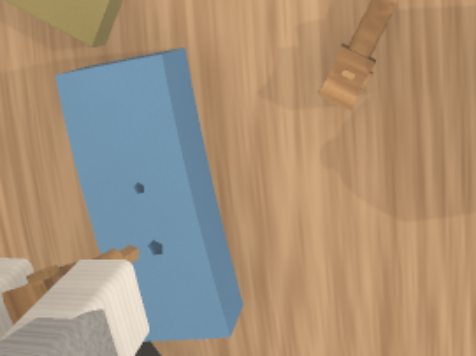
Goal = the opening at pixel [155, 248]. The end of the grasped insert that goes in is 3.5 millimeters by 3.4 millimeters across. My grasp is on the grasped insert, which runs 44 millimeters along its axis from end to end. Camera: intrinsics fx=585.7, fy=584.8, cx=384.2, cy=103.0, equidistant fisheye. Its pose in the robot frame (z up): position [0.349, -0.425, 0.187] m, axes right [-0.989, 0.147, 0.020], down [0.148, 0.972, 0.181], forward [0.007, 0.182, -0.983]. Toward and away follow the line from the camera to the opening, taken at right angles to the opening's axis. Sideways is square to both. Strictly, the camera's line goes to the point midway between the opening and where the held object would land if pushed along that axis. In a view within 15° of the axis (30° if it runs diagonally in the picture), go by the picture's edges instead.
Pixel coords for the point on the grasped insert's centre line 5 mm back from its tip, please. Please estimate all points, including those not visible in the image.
[124, 257]
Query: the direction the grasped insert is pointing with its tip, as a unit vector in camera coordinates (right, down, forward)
[-0.05, 0.02, 1.00]
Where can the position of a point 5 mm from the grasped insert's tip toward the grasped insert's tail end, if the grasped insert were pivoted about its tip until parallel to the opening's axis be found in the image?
[124, 262]
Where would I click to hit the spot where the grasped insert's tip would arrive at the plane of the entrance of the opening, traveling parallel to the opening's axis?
[156, 225]
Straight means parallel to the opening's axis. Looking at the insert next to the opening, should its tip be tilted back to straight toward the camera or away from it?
Its tip should be tilted back toward the camera.
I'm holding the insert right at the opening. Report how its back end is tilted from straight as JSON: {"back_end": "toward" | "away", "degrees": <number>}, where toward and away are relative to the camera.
{"back_end": "toward", "degrees": 10}
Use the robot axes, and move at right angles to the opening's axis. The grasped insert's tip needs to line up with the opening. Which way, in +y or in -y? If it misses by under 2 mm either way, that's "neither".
+y
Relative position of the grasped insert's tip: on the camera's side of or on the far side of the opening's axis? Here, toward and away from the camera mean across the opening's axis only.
camera's side
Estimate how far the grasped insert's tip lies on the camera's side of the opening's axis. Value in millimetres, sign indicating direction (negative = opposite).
5.2
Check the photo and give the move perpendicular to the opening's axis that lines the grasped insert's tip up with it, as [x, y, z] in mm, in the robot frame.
[2.1, 5.8, 0.0]
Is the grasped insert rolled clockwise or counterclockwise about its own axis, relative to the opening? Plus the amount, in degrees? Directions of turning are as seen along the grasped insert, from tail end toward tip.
Unclear from this view: somewhere between 9° clockwise and 26° counterclockwise. A closer look or another angle would help.
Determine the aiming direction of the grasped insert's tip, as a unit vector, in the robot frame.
[0.06, 0.20, -0.98]
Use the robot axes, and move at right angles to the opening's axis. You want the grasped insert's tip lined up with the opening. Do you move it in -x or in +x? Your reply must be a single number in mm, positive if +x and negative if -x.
2.1
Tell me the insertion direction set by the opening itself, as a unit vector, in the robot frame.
[0.00, 0.00, -1.00]
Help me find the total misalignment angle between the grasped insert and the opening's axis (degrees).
12°
